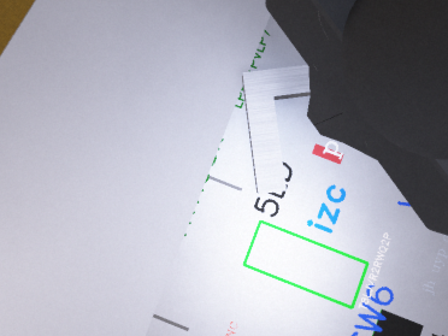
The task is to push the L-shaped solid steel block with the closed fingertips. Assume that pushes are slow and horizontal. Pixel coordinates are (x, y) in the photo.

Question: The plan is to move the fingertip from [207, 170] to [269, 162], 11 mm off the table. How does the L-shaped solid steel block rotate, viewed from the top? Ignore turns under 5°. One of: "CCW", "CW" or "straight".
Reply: CCW
